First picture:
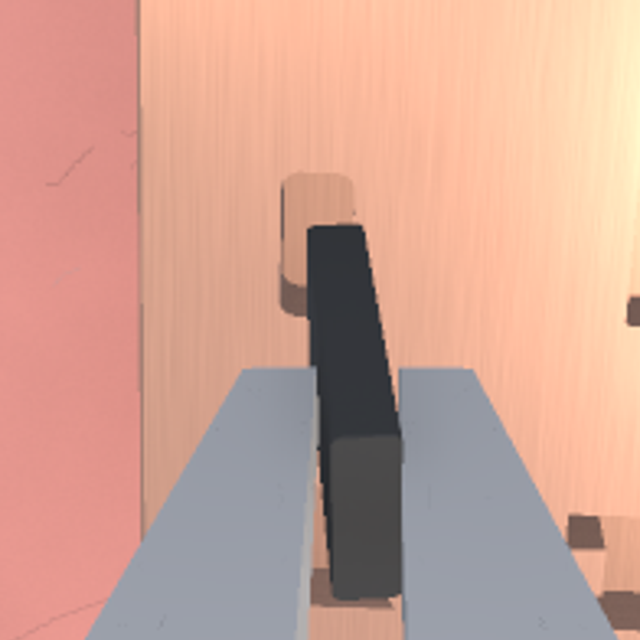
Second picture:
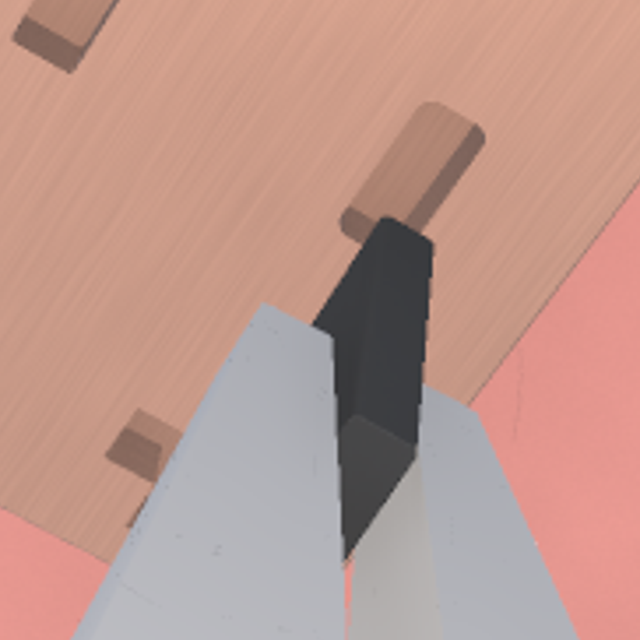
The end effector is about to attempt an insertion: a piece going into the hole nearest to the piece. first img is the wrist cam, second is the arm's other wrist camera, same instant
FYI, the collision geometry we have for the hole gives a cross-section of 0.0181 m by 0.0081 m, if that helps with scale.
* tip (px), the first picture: x=336, y=294
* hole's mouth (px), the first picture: x=316, y=245
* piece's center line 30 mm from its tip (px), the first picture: x=359, y=468
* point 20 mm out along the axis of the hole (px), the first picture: x=309, y=335
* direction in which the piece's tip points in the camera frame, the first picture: [-0.08, -0.34, 0.94]
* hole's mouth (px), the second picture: x=411, y=181
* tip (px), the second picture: x=368, y=292
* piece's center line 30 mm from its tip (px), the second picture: x=341, y=460
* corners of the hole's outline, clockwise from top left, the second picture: x=426, y=94, x=492, y=133, x=397, y=265, x=332, y=228
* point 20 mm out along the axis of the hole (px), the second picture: x=416, y=274
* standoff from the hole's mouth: 19.3 mm
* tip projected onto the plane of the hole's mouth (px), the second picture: x=368, y=201
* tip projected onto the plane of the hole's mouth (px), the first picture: x=340, y=211
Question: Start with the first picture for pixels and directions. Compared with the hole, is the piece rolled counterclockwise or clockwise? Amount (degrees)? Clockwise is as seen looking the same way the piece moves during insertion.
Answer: counterclockwise, 2°
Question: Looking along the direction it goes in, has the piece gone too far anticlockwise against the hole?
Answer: Yes
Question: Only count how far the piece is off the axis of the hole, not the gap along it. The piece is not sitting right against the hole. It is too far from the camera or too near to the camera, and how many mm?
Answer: Too near to the camera, by 4.5 mm.
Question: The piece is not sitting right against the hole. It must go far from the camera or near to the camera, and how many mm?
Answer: Far from the camera, by 4.5 mm.
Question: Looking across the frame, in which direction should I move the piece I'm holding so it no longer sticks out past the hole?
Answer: To the left.
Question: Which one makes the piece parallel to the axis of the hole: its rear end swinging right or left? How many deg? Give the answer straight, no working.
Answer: left, 5°
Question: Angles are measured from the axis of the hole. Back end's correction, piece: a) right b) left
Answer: b
